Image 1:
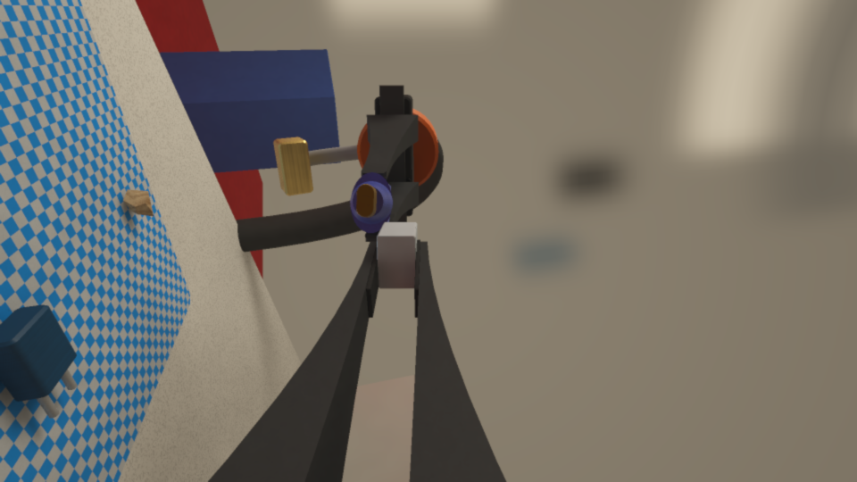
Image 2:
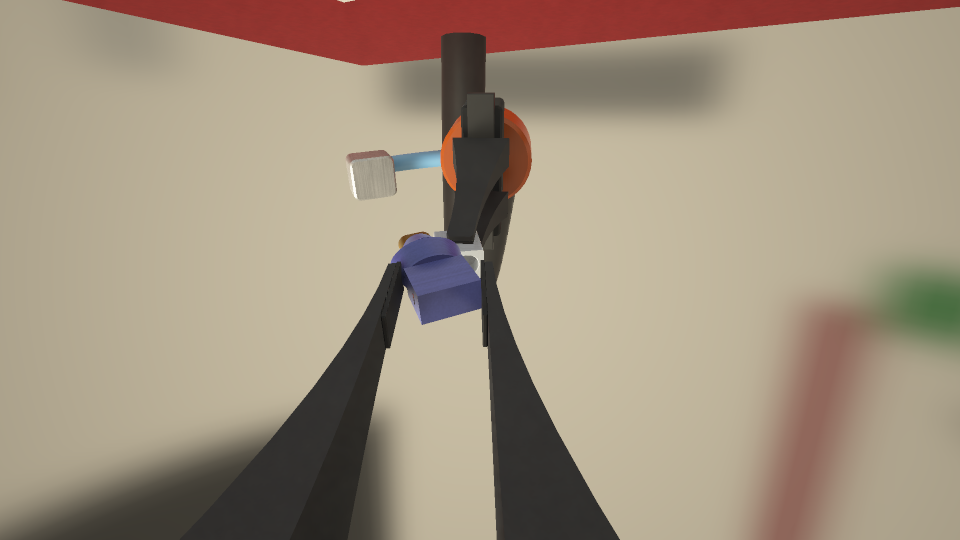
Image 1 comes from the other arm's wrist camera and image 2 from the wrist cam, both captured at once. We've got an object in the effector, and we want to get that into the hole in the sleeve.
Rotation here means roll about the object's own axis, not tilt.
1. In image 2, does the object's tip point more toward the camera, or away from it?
away

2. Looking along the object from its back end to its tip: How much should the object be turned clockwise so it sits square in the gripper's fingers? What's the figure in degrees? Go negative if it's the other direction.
3
